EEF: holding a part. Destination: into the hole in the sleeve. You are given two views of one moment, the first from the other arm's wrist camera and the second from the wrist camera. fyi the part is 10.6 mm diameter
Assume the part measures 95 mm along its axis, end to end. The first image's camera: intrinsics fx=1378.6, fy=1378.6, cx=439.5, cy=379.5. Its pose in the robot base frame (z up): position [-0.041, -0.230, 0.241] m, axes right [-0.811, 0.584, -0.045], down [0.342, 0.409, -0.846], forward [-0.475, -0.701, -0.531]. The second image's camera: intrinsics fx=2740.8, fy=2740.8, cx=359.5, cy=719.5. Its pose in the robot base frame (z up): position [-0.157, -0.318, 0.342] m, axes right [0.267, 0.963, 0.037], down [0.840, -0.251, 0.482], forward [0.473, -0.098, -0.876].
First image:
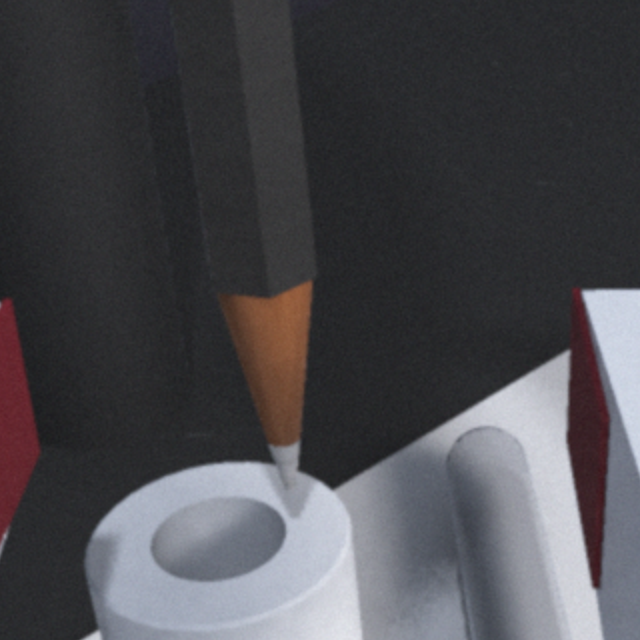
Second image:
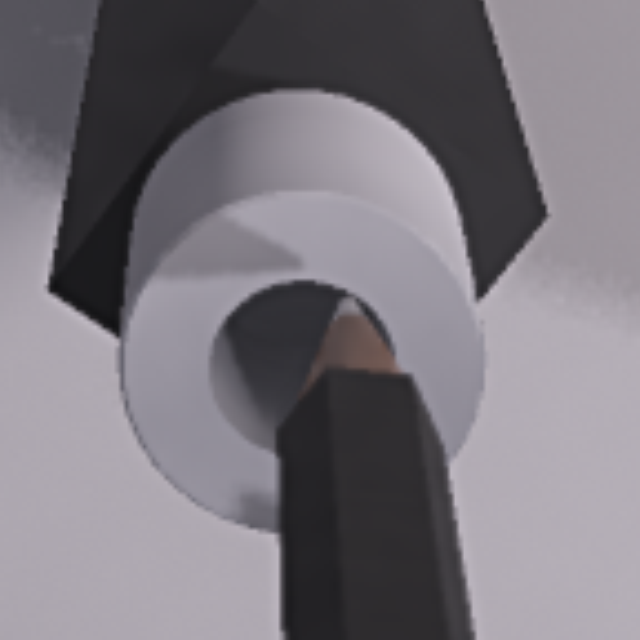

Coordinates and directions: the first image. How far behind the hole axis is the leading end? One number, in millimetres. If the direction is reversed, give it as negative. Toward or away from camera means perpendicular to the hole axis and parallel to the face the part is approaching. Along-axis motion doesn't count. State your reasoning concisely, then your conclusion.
The first image: leading end at (290, 488), hole at (218, 537)
The second image: leading end at (347, 303), hole at (302, 370)
Let g be the gap along the axis, d the offset away from the first image's camera, and s the offset to the right in the first image
s ≈ 7.8 mm
In the first image it looks 3.5 mm out along the axis: 0.79 g + 0.61 d - 0.02 s = 3.5
In the second image it looks 3.4 mm across the axis (right is positive): -0.98 d + 0.19 s = 3.4
Solving: g = 6.1 mm, d = -2.0 mm
Final answer: -2.0
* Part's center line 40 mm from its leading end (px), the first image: (241, 105)
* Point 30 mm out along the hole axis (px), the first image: (175, 277)
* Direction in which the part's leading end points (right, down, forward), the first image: [0.05, 0.85, 0.53]
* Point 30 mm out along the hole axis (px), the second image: (311, 543)
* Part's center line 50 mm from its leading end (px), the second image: (378, 624)
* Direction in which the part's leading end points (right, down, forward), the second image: [-0.04, -0.48, 0.88]
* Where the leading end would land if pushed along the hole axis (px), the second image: (344, 273)
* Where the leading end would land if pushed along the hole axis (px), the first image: (296, 536)
